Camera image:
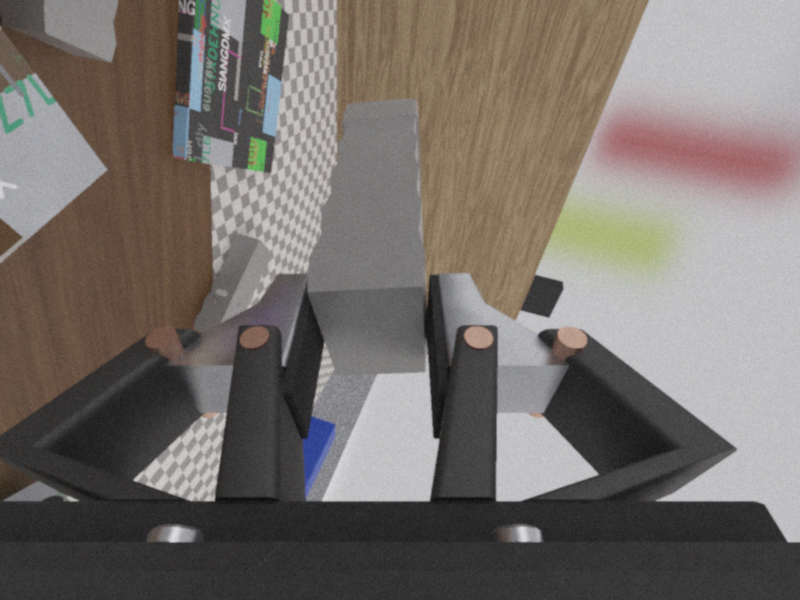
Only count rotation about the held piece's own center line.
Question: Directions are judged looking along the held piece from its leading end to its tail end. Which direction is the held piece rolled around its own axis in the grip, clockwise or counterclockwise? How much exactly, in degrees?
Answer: clockwise, 4°

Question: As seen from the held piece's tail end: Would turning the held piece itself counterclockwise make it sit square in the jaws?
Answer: no

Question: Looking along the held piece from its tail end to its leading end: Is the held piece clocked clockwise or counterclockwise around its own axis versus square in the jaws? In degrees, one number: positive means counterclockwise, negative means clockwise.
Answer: 4

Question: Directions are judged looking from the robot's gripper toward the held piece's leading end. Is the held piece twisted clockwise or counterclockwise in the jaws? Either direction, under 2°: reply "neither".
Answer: counterclockwise

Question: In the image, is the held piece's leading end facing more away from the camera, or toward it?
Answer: away
